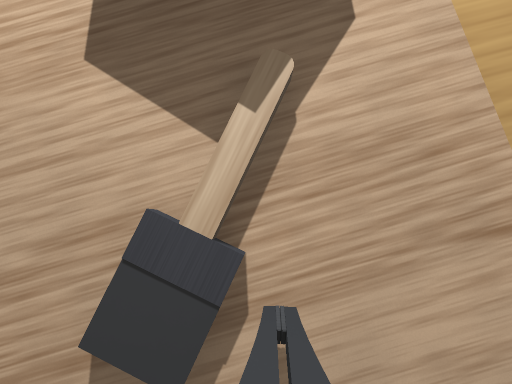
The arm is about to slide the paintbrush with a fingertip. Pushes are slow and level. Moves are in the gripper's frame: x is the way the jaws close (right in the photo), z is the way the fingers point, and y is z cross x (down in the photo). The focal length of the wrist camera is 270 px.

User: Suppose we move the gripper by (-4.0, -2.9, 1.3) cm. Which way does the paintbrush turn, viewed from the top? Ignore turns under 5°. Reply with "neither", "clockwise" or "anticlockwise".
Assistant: neither

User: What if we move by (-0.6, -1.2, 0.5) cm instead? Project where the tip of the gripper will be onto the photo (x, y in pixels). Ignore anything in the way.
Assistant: (268, 283)
